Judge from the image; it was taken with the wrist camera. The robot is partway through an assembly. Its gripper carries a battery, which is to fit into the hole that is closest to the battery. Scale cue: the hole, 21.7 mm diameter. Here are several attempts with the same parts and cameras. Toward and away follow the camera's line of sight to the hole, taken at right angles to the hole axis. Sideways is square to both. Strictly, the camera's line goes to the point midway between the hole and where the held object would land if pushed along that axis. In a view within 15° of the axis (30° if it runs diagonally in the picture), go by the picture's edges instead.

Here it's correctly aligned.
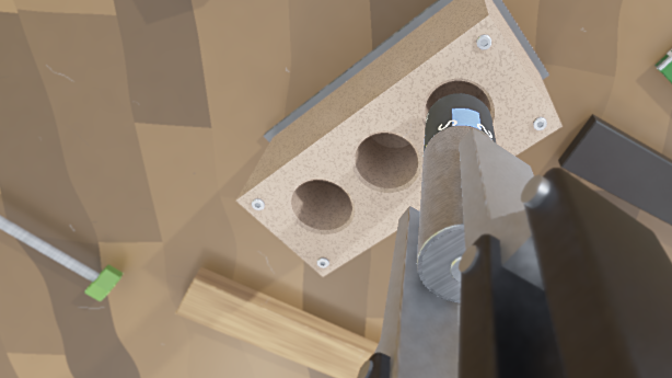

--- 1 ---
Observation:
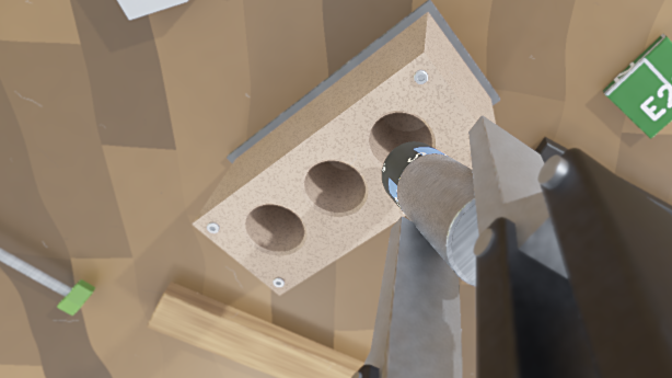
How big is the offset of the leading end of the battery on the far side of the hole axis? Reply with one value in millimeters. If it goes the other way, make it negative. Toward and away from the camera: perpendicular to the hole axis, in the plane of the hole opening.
+3
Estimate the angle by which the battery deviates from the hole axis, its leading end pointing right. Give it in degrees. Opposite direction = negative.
-14
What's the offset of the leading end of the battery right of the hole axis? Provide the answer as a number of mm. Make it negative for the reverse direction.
+5
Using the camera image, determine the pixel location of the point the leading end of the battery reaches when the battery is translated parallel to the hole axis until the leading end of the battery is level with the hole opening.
(415, 152)
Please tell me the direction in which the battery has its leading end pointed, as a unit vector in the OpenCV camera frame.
[-0.33, -0.27, 0.91]

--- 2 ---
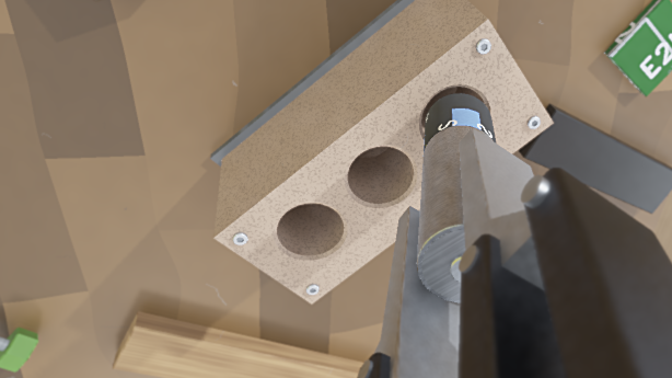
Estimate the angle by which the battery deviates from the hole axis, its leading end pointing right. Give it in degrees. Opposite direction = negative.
+12
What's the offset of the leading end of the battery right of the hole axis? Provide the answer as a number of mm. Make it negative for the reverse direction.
0
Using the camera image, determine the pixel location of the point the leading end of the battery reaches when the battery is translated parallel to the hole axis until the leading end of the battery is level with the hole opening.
(455, 120)
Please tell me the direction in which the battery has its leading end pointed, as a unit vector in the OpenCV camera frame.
[-0.03, -0.56, 0.83]

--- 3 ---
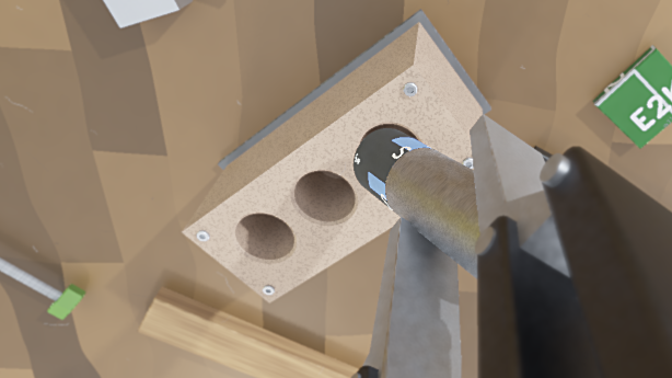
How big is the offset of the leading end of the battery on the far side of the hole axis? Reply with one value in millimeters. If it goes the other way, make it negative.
-6
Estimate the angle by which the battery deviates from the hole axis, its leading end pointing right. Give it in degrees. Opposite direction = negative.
-27
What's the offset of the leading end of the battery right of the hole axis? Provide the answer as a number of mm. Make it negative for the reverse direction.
-1
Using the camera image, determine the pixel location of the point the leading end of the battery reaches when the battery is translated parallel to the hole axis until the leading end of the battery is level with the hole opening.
(388, 138)
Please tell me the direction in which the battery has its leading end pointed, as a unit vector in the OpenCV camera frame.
[-0.53, -0.36, 0.77]

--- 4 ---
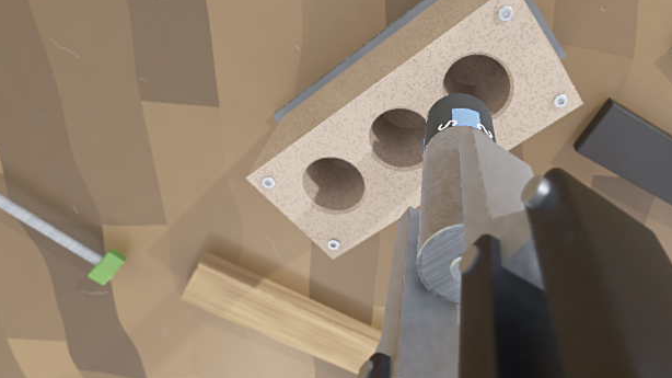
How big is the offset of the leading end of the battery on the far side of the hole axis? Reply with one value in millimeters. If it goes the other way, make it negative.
+8
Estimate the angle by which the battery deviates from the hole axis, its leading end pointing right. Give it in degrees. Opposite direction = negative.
0
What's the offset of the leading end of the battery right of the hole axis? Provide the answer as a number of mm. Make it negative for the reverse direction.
-6
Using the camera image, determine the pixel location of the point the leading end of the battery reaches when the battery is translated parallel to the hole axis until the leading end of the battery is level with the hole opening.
(458, 115)
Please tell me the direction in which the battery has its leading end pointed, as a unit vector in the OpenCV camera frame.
[-0.03, -0.56, 0.83]

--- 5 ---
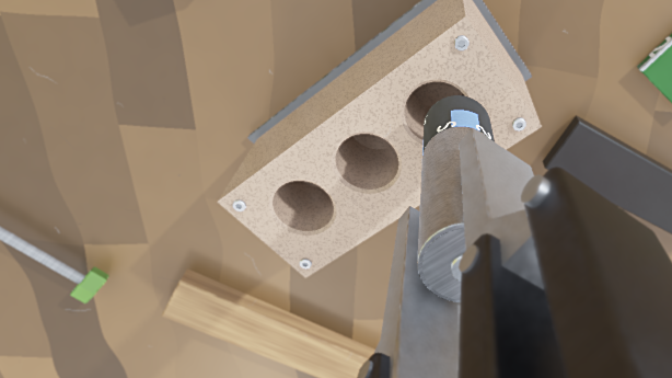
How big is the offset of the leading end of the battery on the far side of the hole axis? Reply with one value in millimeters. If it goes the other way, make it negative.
0
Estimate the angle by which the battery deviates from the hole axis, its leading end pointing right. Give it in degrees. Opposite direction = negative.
0
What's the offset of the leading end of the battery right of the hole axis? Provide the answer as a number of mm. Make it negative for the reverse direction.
+6
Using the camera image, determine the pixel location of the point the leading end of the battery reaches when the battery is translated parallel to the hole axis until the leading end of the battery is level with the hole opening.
(456, 115)
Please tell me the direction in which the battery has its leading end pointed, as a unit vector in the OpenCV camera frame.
[-0.04, -0.55, 0.84]

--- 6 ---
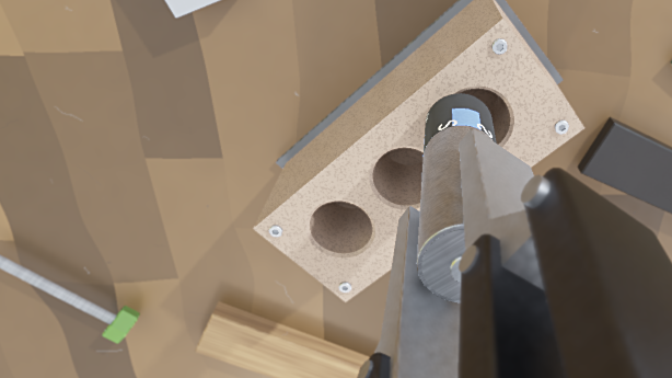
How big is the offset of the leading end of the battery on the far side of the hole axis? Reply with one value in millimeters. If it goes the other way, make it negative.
-1
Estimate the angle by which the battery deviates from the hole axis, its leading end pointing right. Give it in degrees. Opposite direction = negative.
+2
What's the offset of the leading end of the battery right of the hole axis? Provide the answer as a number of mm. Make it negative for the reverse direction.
-6
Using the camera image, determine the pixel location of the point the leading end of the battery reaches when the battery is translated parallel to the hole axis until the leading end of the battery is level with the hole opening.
(458, 123)
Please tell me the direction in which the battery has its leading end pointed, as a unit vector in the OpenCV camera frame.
[-0.03, -0.56, 0.83]

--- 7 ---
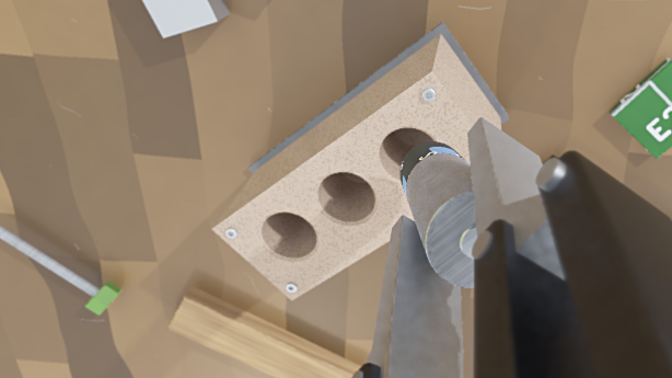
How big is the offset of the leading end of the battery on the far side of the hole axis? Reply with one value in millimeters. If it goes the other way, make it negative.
-5
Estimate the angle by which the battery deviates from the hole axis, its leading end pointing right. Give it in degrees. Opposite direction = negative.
-8
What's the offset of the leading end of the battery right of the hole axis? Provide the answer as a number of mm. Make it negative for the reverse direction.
+9
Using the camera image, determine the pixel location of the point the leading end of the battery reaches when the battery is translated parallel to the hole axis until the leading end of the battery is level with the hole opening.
(435, 148)
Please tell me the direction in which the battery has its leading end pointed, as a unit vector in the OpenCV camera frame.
[-0.19, -0.28, 0.94]
